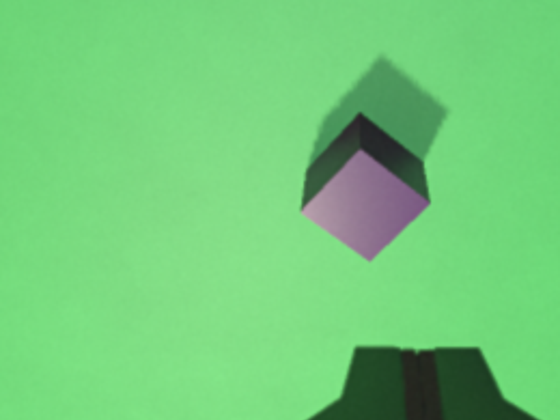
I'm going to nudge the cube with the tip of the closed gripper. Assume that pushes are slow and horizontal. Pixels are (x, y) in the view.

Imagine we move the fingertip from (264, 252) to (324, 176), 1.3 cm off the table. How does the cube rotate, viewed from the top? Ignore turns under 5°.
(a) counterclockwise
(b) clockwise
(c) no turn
b
